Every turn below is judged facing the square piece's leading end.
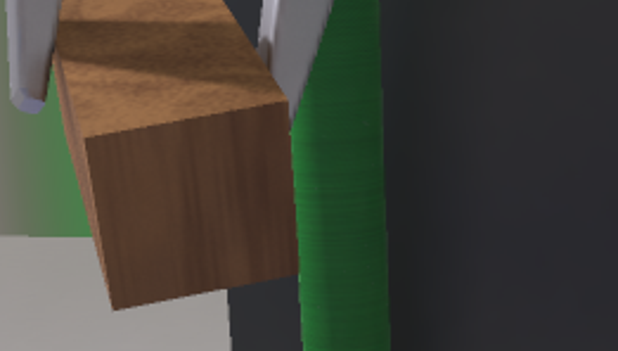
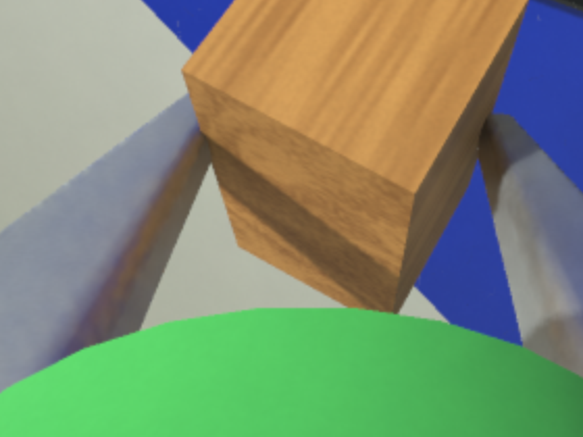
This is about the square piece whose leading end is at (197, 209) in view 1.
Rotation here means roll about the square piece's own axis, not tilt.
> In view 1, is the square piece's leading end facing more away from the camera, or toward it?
Toward

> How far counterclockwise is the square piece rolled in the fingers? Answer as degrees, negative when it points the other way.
+25
